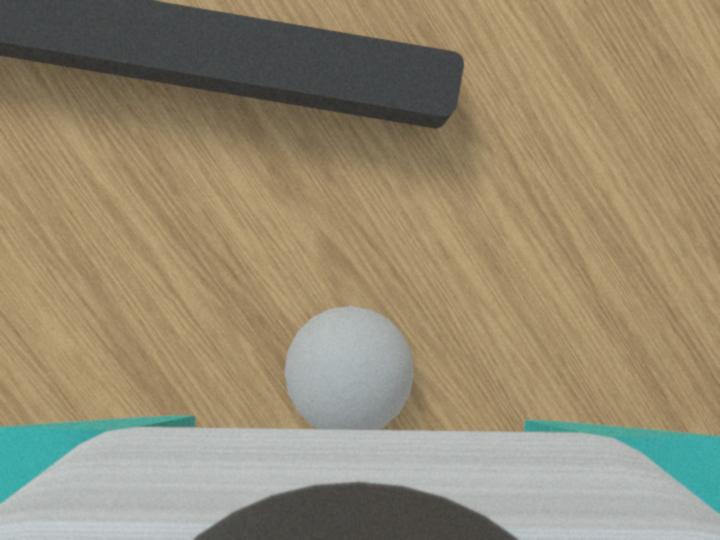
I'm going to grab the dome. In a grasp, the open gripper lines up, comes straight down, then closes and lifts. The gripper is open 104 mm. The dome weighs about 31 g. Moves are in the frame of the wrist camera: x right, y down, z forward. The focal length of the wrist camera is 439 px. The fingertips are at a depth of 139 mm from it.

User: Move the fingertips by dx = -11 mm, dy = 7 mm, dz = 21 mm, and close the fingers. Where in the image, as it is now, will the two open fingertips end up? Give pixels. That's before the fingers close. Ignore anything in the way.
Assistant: (188, 422) and (473, 426)

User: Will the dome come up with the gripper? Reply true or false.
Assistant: false

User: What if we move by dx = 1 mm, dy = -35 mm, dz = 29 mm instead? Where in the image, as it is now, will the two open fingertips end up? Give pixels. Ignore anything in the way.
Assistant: (226, 306) and (499, 309)

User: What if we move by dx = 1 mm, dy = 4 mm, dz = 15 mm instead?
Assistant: (214, 419) and (510, 423)

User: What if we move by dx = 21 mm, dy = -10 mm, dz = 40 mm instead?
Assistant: (282, 363) and (538, 366)

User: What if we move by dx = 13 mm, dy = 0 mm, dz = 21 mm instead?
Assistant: (252, 403) and (538, 407)
